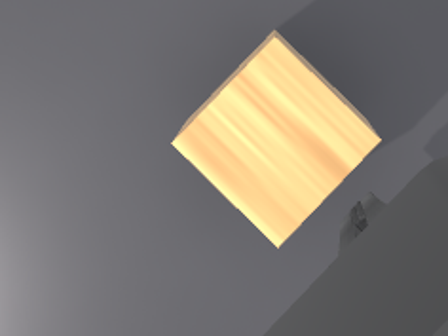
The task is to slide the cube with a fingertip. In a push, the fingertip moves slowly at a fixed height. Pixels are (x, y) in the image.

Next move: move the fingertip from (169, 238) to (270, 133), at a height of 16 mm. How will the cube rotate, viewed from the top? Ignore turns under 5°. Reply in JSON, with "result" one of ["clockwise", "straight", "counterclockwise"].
{"result": "straight"}
